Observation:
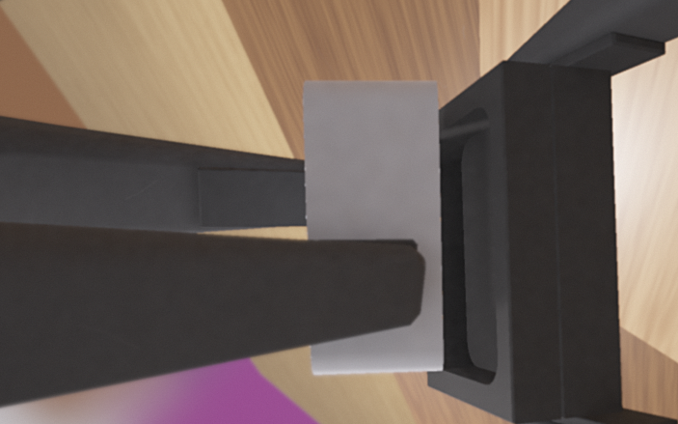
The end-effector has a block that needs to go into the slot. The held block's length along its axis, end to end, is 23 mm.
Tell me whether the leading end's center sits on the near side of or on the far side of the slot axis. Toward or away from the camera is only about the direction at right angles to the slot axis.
Near side
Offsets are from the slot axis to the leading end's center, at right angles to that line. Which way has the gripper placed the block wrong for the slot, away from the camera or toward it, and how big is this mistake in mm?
Toward the camera, 5 mm.
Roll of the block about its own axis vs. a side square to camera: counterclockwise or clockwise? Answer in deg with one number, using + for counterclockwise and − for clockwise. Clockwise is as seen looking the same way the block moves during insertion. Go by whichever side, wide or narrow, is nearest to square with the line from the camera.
2
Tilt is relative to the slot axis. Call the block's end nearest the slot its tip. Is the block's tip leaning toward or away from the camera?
It's leaning toward the camera.
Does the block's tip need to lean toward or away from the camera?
It needs to lean away from the camera.
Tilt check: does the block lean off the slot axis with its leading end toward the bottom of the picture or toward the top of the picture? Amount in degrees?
Up, 1°
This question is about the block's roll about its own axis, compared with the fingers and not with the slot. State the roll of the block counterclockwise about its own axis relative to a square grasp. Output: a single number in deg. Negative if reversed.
22
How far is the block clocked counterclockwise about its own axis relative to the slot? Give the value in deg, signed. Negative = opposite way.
-3
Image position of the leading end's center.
x=434, y=229
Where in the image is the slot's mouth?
x=457, y=250
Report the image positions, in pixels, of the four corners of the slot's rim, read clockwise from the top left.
x=426, y=141, x=489, y=99, x=498, y=389, x=433, y=367
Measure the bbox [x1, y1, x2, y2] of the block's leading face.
[428, 73, 443, 375]
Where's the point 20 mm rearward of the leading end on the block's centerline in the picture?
x=335, y=231
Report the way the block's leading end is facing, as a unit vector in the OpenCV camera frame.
[1.00, -0.02, 0.08]
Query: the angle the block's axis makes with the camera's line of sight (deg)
87°
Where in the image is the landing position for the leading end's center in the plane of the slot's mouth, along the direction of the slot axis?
x=466, y=229
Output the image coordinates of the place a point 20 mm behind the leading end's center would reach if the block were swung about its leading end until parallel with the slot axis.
x=337, y=230
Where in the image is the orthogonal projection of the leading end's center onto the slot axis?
x=427, y=250
